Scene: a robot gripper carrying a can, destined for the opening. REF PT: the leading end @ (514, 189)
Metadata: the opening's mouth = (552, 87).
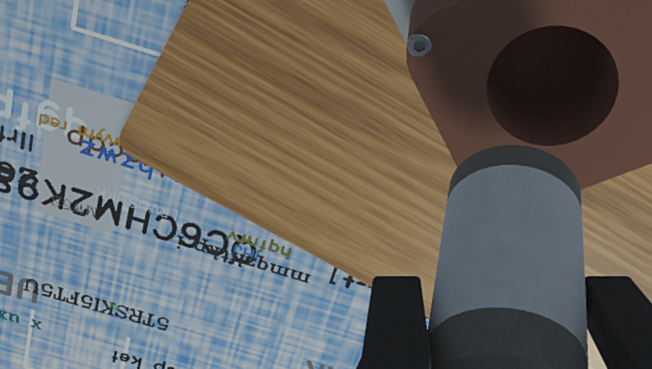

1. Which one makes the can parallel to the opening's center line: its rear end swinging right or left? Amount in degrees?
9° right

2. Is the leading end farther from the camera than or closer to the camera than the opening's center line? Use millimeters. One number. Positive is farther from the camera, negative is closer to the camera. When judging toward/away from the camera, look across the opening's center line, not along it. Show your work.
Leading end at (514, 189), opening at (552, 87)
Gap along the axis ≈ 17.0 mm
Pushed straight in, it lands at (508, 155)
Its miss has a component of 56.2 px farther from the camera
Scale that way ≈ 3.71 px/mm
Offset = 56.2 / 3.71 = 15.1 mm
Final answer: 15.1

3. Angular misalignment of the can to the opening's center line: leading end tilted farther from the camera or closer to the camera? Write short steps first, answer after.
Leading end at (514, 189)
30 mm back along its center line: (508, 289)
If it were straight, that would be at (526, 266)
The difference has a component of 21.9 px farther from the camera
At about 4.17 px/mm, that's 21.9 / 4.17 = 5.3 mm
Its rear end leans asin(5.3 / 30) = 10° that way, so its leading end points closer to the camera
Final answer: closer
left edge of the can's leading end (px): (459, 195)
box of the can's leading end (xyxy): [458, 146, 571, 229]
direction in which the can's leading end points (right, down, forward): [0.17, -0.61, 0.77]
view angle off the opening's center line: 24°
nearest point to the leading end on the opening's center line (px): (561, 118)
